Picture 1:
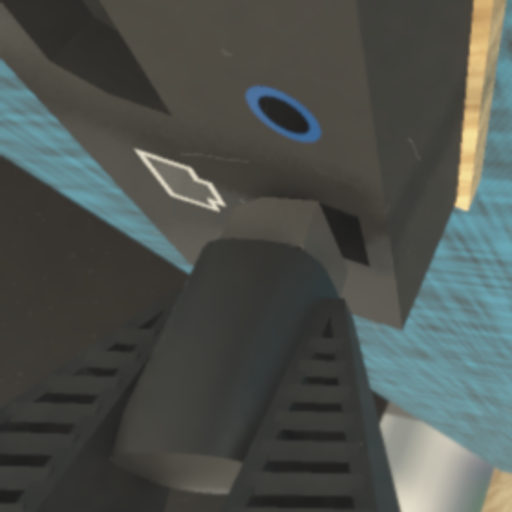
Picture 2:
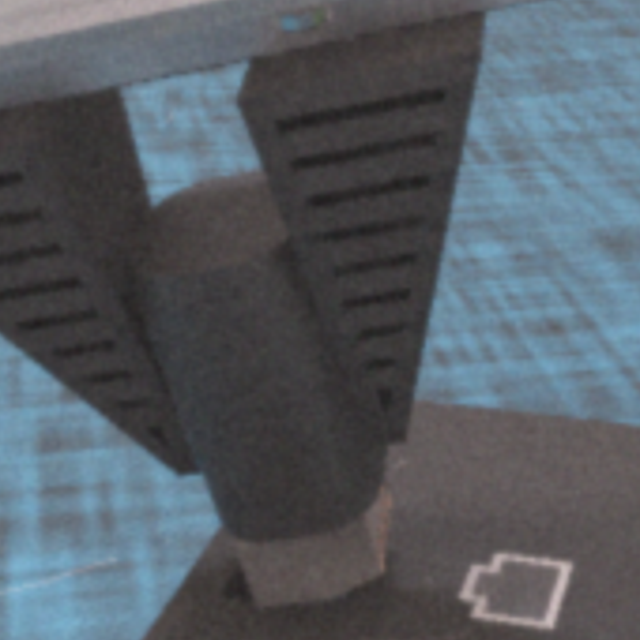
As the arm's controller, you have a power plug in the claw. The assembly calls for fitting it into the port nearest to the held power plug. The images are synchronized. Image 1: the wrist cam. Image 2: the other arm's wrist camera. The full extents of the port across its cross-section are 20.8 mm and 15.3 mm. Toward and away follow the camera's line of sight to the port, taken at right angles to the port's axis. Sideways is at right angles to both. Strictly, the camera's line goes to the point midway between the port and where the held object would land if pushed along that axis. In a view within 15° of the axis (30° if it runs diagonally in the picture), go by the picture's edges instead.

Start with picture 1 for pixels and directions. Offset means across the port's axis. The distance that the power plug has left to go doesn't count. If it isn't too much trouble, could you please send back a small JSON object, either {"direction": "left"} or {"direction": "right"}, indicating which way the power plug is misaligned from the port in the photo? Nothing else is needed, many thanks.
{"direction": "left"}
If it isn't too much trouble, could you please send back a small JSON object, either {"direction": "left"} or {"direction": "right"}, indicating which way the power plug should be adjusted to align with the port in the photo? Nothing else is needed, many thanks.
{"direction": "right"}
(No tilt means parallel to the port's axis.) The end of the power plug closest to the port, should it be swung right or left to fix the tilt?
It should be swung right.
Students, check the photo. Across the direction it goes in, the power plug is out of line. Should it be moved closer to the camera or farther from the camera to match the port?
Farther
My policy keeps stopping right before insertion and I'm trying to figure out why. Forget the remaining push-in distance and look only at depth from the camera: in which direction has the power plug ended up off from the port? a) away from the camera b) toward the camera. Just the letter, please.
b
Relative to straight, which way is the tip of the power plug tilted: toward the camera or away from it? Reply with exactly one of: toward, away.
away
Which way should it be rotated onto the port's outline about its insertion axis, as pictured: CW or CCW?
CW
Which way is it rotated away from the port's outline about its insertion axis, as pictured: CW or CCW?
CCW
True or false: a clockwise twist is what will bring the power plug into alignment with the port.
True
